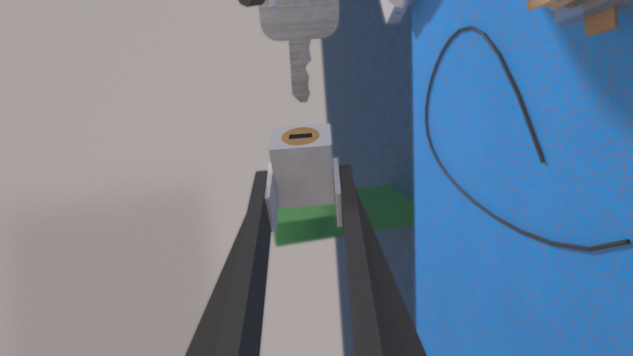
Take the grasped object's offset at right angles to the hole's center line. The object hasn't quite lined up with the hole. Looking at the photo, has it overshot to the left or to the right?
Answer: It has overshot to the right.

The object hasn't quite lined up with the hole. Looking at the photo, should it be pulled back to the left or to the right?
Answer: It should be pulled back to the left.

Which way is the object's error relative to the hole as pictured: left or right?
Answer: Right

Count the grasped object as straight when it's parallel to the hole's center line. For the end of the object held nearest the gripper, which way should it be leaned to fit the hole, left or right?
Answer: left

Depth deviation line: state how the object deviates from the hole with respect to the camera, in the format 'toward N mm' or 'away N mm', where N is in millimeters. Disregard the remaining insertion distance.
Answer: away 2 mm

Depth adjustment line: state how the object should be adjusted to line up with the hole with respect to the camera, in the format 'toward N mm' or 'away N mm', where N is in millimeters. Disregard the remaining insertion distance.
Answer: toward 2 mm
